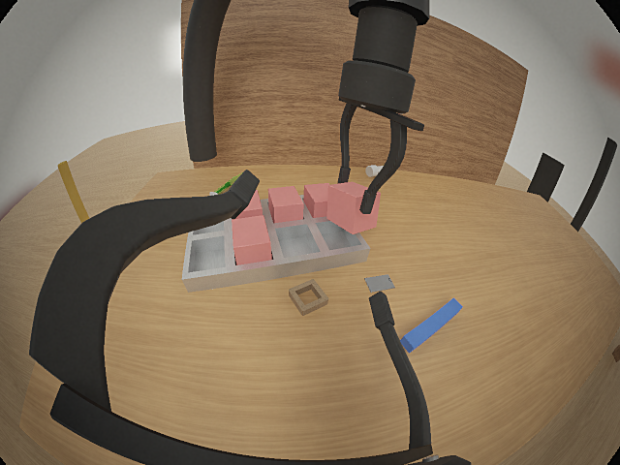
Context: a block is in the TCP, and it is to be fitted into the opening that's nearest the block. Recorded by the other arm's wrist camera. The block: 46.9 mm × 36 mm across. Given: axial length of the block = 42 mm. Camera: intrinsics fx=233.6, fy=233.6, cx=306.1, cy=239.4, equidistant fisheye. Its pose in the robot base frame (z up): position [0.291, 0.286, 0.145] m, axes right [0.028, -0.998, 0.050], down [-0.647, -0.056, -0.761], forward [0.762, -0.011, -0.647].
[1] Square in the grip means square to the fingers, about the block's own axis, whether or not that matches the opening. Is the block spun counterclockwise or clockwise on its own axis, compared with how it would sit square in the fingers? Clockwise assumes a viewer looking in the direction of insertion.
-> Counterclockwise

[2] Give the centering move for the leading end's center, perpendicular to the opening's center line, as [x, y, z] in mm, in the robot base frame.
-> [-4.6, 14.4, 0.0]

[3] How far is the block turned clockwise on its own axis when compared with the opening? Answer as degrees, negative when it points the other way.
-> -14

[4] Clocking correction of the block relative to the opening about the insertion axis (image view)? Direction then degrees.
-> CW 14 deg

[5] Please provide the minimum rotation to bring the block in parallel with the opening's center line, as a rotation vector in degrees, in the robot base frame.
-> [3, -11, 0]

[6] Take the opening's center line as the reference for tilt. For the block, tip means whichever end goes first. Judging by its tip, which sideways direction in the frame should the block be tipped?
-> Left

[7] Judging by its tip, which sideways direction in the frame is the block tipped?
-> Right

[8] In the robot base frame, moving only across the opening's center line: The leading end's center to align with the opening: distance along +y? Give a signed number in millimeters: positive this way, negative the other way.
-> 14.4

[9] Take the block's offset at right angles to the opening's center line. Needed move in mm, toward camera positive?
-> 7.5 mm

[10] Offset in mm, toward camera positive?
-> -7.5 mm

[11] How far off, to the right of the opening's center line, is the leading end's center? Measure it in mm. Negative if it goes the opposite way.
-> 13.1

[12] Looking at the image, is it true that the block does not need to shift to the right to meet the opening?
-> Yes

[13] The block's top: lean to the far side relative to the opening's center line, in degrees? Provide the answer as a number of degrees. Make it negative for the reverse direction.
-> 10

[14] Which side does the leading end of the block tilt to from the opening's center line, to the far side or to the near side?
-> Near side
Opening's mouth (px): (337, 233)
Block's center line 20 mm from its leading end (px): (352, 207)
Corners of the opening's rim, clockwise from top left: (315, 222), (344, 219), (362, 244), (329, 250)
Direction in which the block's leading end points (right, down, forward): [0.00, 0.87, 0.49]
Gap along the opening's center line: 12.5 mm
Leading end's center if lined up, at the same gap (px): (339, 224)
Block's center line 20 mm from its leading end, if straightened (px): (353, 208)
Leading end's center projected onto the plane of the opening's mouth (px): (349, 231)
